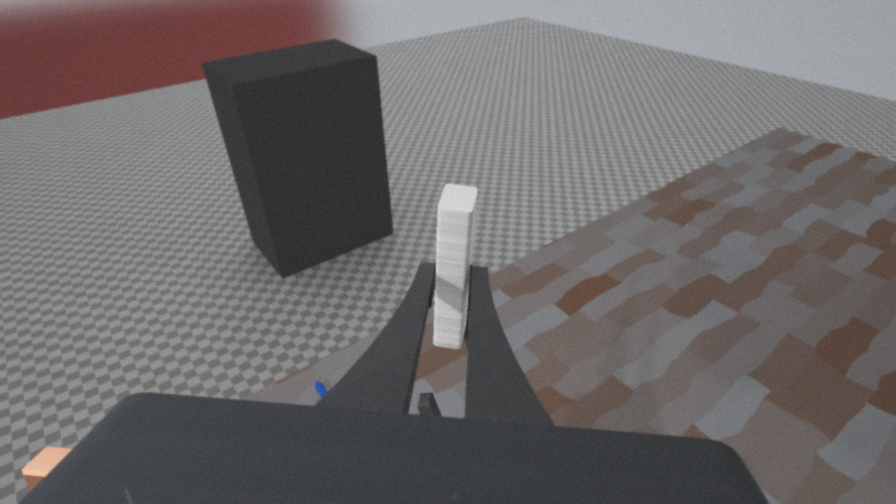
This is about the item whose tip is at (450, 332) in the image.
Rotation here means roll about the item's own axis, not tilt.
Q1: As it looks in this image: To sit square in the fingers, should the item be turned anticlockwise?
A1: yes
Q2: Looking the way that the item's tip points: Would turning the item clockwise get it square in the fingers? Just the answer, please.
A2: no
